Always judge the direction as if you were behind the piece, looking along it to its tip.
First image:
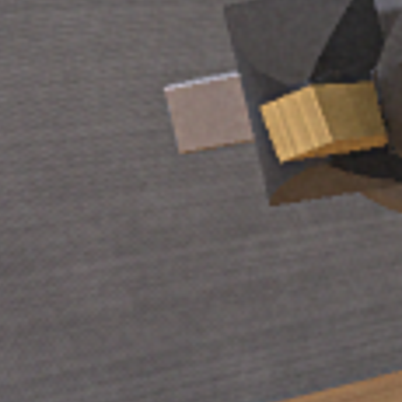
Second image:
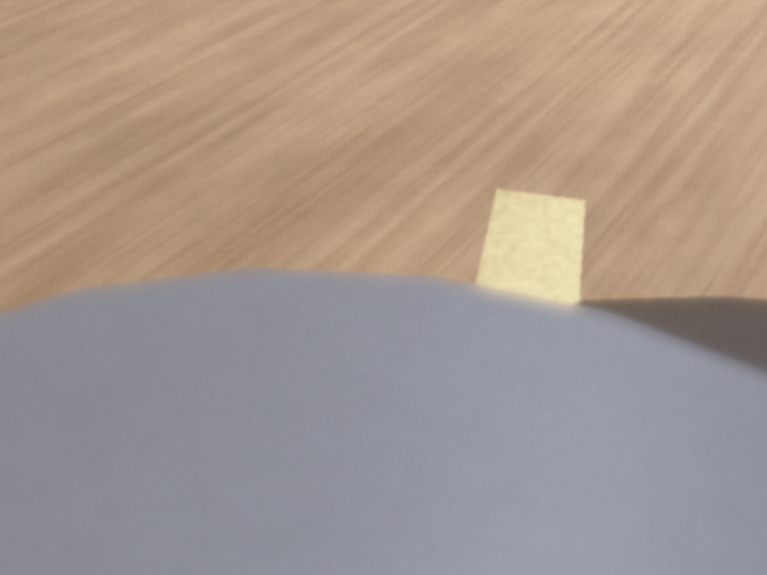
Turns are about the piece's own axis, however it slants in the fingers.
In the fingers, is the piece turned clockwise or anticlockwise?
Clockwise
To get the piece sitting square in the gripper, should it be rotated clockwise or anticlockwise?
Anticlockwise
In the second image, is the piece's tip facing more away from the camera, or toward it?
Away
